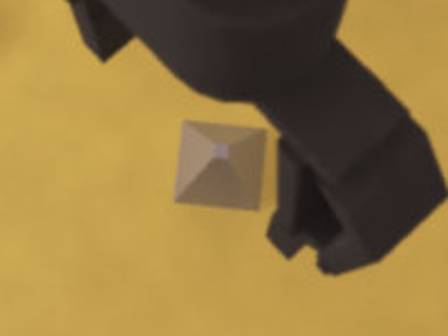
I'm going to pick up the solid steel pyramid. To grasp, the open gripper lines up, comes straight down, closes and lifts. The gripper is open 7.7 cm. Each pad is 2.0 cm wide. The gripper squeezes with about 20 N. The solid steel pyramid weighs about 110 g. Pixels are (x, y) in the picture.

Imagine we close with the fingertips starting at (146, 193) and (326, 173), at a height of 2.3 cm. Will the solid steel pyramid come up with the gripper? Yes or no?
No
